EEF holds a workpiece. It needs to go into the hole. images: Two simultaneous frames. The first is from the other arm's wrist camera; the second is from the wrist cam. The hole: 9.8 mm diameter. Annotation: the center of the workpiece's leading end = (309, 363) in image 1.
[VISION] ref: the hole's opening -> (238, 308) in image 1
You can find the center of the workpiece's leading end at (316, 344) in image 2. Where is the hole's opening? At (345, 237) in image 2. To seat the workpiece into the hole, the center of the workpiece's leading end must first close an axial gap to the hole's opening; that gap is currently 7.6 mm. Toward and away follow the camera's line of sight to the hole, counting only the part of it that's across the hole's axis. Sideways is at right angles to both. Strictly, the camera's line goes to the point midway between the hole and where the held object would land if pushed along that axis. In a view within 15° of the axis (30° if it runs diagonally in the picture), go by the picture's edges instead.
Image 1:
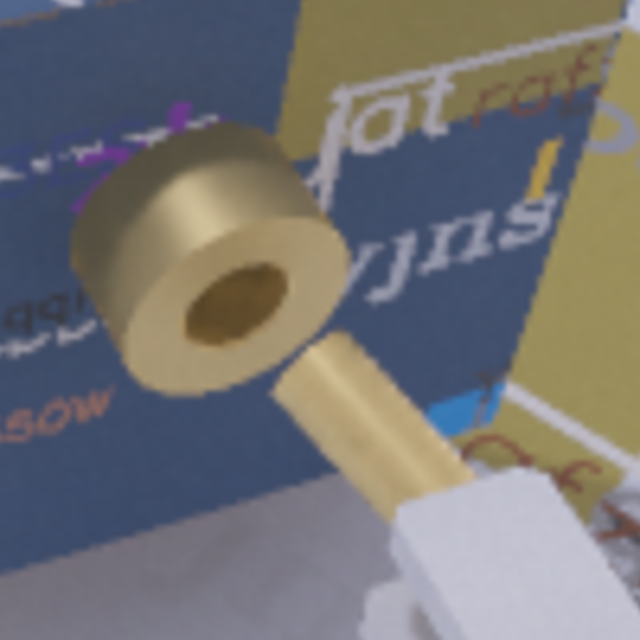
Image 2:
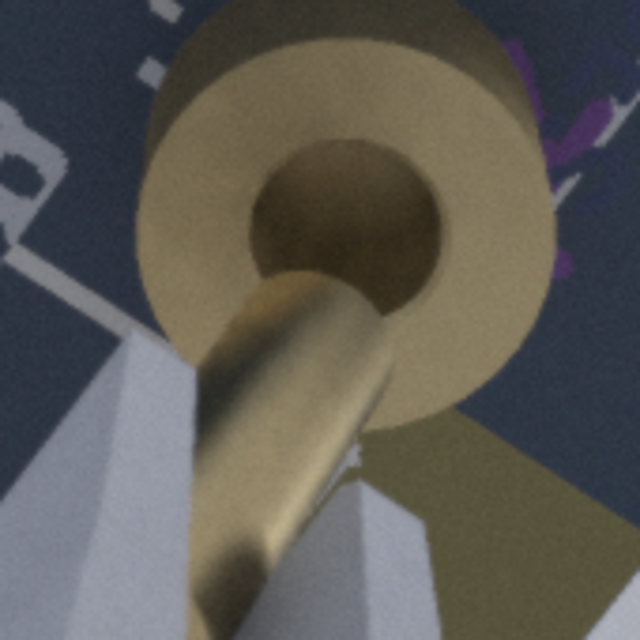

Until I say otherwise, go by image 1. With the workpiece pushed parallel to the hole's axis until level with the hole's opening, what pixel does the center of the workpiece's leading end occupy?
(269, 298)

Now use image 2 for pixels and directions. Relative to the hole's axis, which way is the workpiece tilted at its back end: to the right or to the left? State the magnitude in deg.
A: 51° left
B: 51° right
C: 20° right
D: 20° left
D

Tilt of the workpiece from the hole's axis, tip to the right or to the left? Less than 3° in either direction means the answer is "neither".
right

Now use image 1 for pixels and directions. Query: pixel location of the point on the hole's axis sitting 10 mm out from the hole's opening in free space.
(290, 394)

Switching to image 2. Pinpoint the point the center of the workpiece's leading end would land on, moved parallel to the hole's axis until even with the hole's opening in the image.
(314, 284)

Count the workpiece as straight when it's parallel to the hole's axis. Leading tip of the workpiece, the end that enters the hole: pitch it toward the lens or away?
Away

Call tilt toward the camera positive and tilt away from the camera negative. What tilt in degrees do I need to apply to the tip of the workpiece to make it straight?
-7°

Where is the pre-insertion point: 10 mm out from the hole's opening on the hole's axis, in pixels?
(349, 316)

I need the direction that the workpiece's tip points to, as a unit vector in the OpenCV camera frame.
[0.38, -0.34, 0.86]

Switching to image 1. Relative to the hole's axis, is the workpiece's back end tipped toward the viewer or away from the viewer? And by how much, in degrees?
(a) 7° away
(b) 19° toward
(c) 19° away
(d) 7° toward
c

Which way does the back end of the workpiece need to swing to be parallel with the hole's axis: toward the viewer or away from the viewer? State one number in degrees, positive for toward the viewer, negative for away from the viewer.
+19

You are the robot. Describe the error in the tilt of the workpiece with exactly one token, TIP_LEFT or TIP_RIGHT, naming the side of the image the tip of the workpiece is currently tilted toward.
TIP_LEFT
